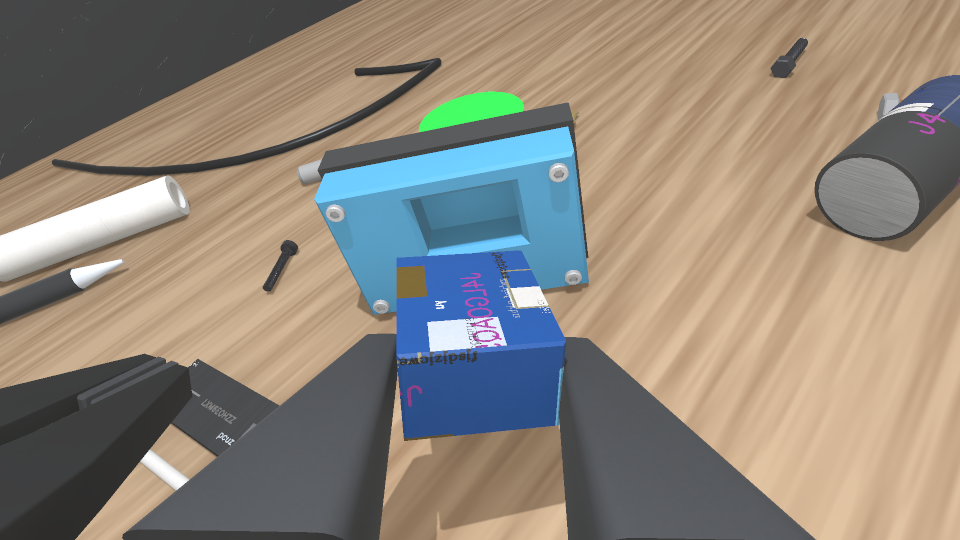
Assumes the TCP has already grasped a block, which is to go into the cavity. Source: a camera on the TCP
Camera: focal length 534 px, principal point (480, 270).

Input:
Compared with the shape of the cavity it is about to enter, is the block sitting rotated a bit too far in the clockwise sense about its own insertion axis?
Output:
Yes
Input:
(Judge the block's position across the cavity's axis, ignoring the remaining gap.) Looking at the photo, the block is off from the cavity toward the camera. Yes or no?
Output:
Yes
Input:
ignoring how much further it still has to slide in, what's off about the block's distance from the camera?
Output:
it's too close
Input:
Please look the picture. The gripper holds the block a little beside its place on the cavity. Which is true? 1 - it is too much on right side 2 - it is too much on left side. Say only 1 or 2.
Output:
2
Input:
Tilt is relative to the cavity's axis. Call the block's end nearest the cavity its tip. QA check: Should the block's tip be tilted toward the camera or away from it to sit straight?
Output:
The tip should be tilted 16° toward the camera.
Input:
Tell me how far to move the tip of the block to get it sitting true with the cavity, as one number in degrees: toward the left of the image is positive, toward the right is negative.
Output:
-7°
